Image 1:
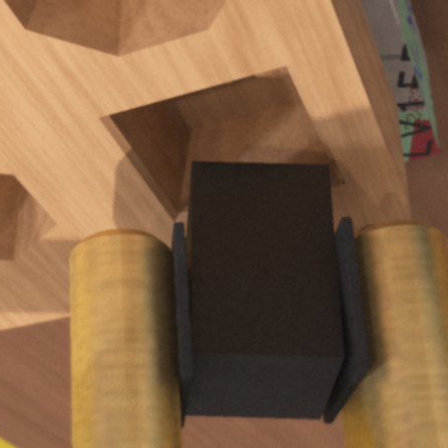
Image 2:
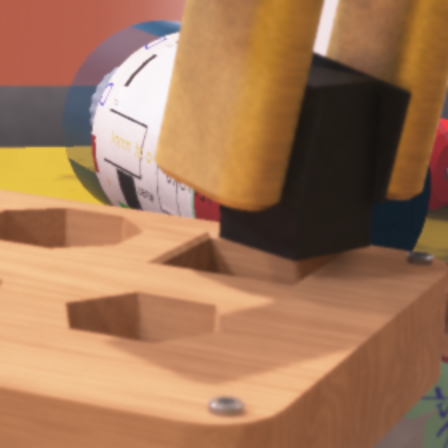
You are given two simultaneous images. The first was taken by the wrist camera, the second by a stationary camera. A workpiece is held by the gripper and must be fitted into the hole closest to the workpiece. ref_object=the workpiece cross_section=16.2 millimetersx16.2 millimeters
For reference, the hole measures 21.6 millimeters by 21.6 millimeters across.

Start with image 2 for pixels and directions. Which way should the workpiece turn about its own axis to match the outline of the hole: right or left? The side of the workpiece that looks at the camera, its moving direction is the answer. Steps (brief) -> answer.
Across its leading end, its midline runs from (257, 231) to (332, 254)
Matched to the hole, that would run from (244, 234) to (344, 250)
So it's rolled about 24° left
Final answer: Right

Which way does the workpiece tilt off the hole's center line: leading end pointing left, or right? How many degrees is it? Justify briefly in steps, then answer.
Leading end at (294, 242)
10 mm back along its center line: (298, 177)
If it were straight, that would be at (298, 177)
The difference has a component of 0.0 px right
At about 6.68 px/mm, that's 0.0 / 6.68 = 0.0 mm
Its back end leans asin(0.0 / 10) = 0° that way
Final answer: 0 degrees

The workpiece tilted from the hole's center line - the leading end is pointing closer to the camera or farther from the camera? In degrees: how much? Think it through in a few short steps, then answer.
If it were straight, the workpiece would be seen about 76° from end-on
It's seen about 76° from end-on
Its back end leans 76 - 76 = 0°
Final answer: 0 degrees

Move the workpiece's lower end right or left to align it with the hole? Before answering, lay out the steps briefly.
Leading end at (294, 242), hole at (248, 257)
Gap along the axis ≈ 3.1 mm
Pushed straight in, it lands at (292, 262)
Its miss has a component of 44.9 px right
Scale that way ≈ 6.58 px/mm
Offset = 44.9 / 6.58 = 6.8 mm
Final answer: Left

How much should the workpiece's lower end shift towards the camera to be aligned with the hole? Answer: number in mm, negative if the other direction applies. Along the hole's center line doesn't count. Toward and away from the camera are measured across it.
-1.5

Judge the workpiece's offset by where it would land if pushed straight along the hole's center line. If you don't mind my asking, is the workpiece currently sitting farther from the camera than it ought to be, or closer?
closer
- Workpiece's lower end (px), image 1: (253, 202)
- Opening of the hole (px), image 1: (226, 152)
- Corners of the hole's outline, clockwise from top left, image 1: (107, 120), (286, 71), (337, 182), (178, 218)
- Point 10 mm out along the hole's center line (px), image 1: (228, 220)
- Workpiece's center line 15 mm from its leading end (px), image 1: (256, 307)
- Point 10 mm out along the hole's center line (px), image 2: (251, 193)
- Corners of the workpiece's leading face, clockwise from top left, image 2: (218, 237), (294, 224), (369, 247), (294, 261)
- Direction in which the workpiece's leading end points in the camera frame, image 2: [-0.07, 0.97, 0.24]
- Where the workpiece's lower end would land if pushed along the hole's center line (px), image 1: (252, 182)

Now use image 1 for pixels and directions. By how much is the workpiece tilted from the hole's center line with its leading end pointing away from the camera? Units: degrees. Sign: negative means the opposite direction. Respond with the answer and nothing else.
0

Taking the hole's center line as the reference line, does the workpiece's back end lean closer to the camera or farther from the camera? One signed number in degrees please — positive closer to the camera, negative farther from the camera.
0

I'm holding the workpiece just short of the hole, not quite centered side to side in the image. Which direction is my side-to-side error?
Rightward.

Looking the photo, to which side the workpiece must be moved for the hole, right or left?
Left
